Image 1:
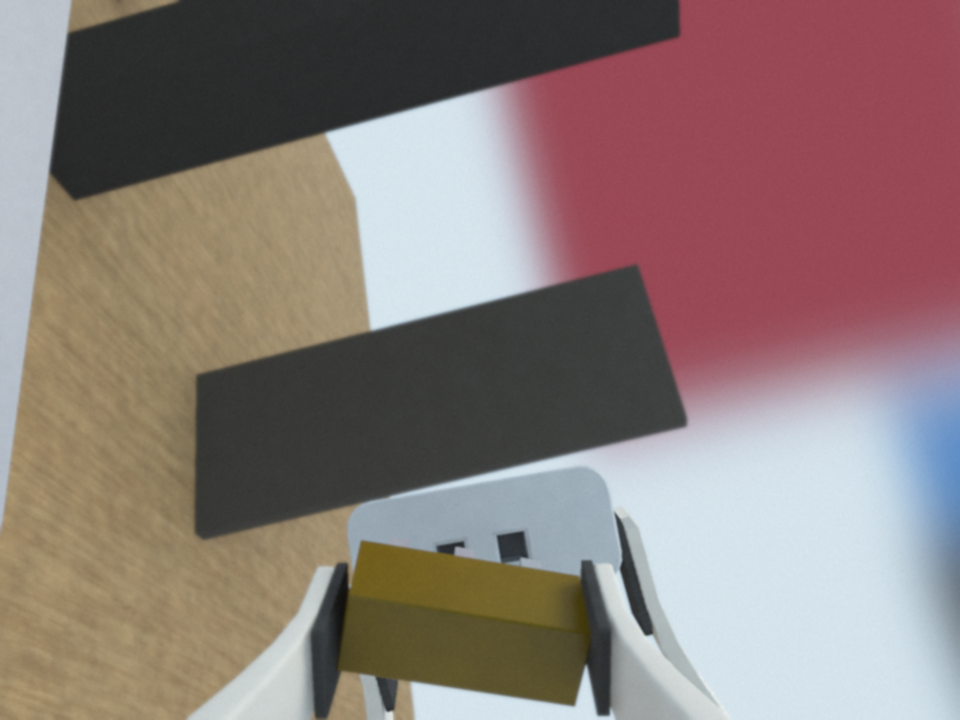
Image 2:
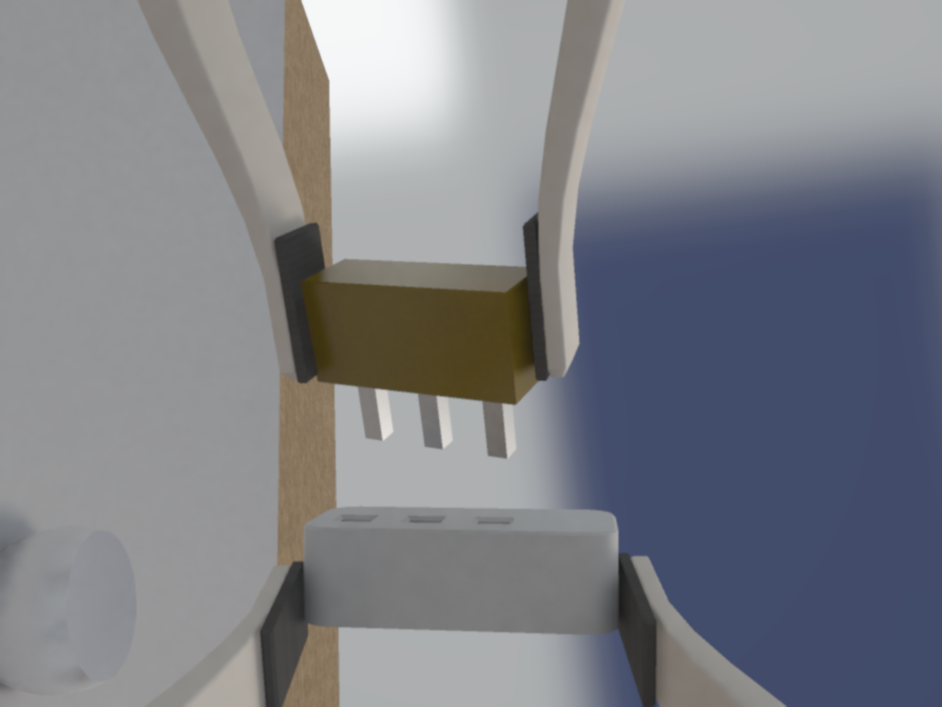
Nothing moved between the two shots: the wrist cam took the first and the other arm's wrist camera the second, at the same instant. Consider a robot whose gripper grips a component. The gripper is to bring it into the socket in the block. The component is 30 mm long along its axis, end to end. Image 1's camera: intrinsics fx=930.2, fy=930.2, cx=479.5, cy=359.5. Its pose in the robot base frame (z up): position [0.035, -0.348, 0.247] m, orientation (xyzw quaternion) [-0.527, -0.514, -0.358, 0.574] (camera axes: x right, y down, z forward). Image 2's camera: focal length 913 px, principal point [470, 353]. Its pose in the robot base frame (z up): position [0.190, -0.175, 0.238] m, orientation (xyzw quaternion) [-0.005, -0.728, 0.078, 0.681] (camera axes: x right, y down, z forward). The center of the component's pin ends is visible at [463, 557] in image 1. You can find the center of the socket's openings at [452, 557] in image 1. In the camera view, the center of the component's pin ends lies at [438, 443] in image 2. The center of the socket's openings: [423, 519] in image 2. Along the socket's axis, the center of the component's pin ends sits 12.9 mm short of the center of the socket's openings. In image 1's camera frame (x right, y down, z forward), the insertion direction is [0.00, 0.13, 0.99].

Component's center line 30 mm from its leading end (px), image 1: [464, 651]
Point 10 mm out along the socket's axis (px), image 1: [450, 562]
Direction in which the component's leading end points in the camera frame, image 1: [-0.02, -0.27, 0.96]
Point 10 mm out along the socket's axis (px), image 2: [423, 460]
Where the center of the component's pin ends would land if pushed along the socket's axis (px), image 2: [439, 518]
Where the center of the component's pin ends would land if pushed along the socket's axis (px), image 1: [464, 552]
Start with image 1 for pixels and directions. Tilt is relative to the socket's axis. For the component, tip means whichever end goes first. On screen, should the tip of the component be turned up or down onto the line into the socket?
down
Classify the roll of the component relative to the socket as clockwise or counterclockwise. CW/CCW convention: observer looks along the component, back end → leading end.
Clockwise
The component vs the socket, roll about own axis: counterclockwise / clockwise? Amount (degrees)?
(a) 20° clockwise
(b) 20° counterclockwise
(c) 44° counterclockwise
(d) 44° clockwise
a
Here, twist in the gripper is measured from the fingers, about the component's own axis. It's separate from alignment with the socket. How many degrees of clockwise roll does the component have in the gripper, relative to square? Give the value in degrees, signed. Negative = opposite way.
12
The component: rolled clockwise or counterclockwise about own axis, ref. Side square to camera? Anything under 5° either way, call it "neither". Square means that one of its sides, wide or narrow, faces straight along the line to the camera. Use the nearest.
Clockwise
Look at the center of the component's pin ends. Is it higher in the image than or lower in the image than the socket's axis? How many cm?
Higher, 0.11 cm
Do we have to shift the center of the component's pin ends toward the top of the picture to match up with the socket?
No
